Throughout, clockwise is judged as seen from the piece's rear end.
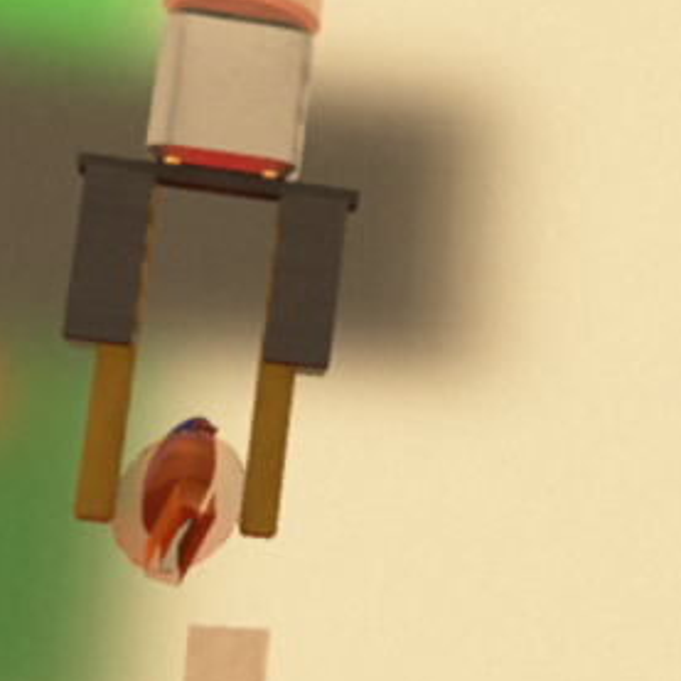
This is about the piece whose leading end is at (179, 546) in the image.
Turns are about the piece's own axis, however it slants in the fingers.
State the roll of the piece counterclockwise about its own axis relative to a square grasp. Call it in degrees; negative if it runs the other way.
19
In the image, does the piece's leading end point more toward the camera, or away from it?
toward
